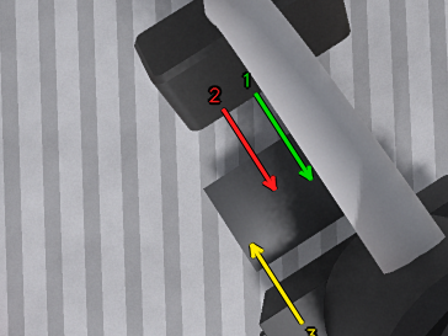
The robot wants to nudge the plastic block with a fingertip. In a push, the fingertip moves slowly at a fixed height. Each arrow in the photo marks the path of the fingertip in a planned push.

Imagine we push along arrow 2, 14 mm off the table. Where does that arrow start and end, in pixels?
From (223, 110) to (274, 188)

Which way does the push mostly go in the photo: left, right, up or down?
down

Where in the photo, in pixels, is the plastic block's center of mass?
(279, 197)

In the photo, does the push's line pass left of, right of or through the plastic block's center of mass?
Through it

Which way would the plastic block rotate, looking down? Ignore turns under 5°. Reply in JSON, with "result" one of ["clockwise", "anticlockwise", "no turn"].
{"result": "no turn"}
